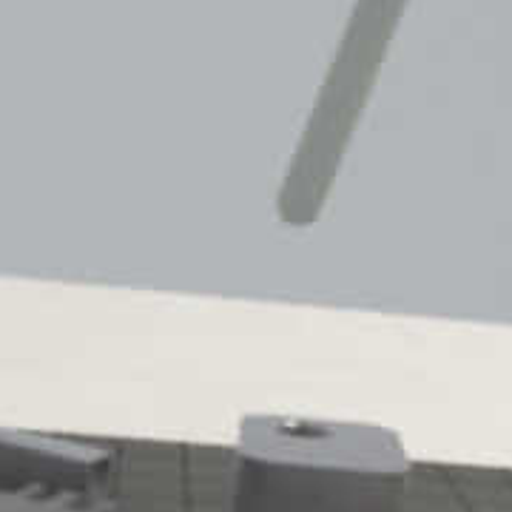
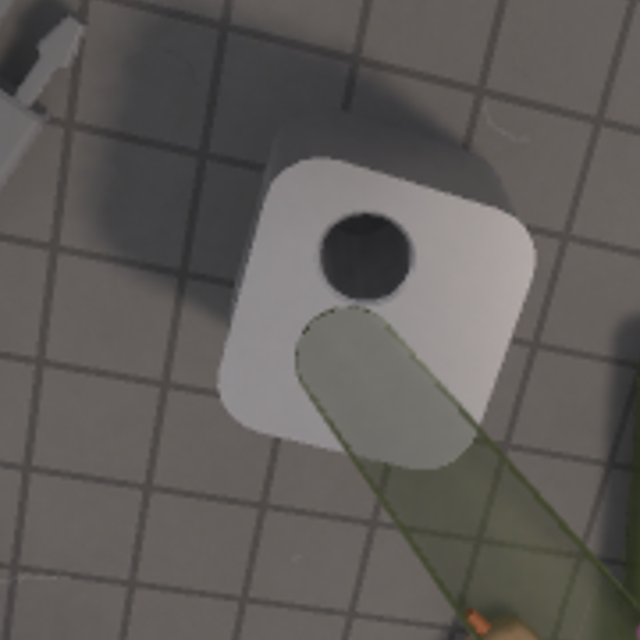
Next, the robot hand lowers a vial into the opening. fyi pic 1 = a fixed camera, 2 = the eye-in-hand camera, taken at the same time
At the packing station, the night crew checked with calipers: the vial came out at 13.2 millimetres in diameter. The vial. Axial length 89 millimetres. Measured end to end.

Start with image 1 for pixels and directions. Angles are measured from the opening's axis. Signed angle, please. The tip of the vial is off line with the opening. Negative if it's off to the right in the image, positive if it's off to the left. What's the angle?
17°

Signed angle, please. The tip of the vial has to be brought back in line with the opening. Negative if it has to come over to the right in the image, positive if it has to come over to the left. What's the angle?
-17°

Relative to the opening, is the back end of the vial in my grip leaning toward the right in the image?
Yes

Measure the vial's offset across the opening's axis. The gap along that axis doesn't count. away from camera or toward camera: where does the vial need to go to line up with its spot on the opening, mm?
toward camera, 6.5 mm

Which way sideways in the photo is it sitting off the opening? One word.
left
